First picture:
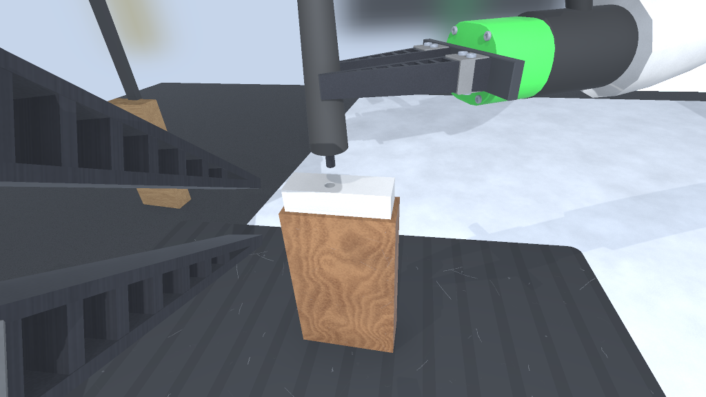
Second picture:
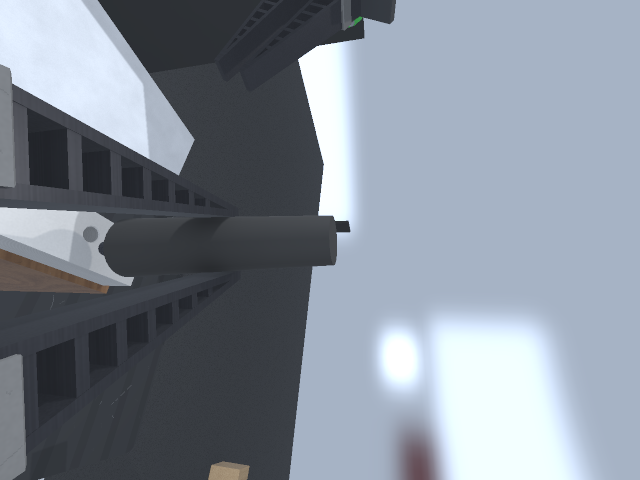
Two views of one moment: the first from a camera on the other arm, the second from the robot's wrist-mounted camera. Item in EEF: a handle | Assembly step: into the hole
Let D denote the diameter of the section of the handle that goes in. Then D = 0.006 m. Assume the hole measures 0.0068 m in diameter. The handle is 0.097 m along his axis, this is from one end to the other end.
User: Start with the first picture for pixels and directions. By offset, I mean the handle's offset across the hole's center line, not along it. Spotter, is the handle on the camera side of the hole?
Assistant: No
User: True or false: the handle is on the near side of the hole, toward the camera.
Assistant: False
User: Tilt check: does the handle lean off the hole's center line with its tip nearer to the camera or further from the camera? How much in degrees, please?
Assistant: 1 deg further
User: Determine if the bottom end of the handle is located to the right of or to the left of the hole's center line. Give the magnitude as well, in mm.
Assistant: 2 mm right
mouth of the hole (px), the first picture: (329, 184)
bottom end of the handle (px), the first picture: (330, 166)
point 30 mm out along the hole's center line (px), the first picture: (325, 140)
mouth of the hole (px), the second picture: (91, 234)
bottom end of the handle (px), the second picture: (104, 248)
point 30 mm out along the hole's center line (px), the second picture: (150, 232)
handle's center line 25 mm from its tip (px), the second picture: (155, 246)
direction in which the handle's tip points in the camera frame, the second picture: [-0.98, 0.04, 0.21]
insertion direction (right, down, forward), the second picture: [-0.98, 0.02, 0.21]
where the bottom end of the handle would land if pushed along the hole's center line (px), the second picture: (85, 248)
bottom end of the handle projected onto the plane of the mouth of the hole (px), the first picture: (332, 179)
